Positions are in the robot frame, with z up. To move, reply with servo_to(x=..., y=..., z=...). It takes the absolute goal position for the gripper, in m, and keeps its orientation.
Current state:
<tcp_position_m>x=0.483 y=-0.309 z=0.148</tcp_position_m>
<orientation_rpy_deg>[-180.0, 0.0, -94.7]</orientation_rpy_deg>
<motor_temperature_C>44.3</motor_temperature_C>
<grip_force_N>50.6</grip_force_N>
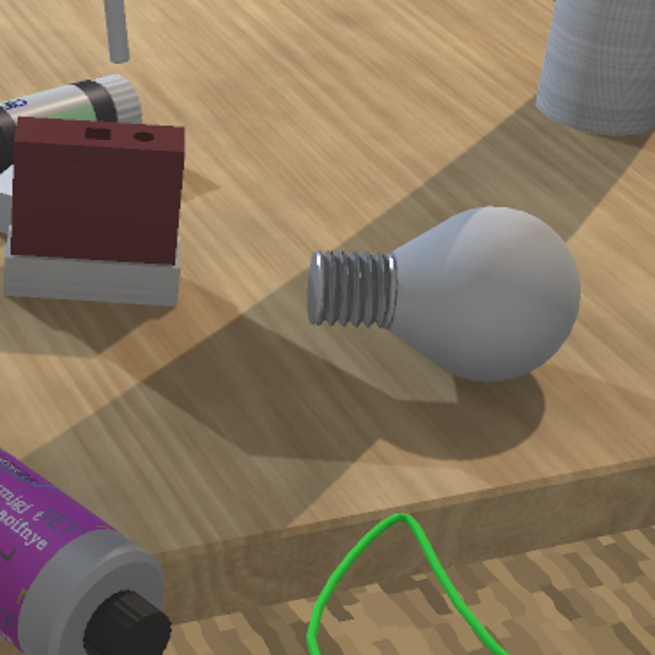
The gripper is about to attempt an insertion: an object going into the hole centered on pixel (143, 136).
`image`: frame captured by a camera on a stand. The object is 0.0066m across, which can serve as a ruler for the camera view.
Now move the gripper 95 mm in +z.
servo_to(x=0.483, y=-0.309, z=0.243)
